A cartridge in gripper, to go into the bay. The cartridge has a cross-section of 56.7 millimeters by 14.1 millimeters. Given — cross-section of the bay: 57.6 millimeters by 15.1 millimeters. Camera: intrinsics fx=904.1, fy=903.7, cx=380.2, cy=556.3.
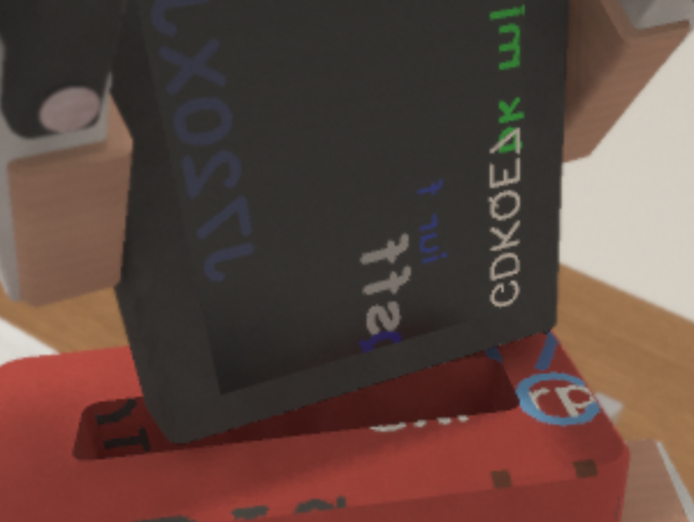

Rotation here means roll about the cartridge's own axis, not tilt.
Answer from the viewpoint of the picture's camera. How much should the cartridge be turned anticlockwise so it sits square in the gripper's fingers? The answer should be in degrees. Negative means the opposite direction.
5
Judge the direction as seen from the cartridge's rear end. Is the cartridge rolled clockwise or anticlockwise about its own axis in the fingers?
clockwise
